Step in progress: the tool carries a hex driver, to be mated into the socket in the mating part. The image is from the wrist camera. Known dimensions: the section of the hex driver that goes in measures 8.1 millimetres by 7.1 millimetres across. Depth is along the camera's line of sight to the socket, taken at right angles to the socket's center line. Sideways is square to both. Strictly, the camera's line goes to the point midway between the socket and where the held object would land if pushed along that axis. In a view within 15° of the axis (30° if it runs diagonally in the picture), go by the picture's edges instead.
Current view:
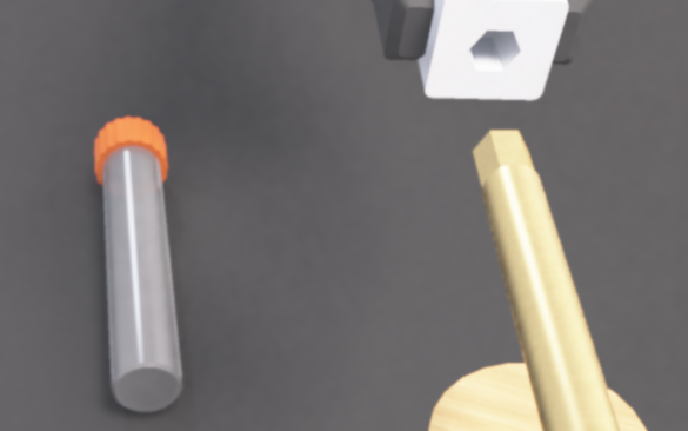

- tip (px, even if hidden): (499, 149)
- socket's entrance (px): (494, 50)
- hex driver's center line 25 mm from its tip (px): (529, 254)
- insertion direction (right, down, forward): [-0.03, -0.76, 0.65]
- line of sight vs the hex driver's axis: 35°
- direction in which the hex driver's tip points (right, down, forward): [0.01, -0.68, 0.73]
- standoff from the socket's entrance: 25.3 mm
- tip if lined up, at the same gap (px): (526, 149)

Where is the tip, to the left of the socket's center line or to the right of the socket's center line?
left

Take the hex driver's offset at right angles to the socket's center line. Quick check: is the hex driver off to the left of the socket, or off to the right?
It's off to the left.

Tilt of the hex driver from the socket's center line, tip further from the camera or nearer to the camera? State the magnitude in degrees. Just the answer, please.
7° further

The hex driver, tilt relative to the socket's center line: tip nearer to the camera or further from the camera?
further

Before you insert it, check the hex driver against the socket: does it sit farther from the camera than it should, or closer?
Closer

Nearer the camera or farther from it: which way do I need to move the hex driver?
Farther from it.

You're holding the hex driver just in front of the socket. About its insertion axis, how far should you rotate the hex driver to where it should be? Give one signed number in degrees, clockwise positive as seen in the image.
+3°
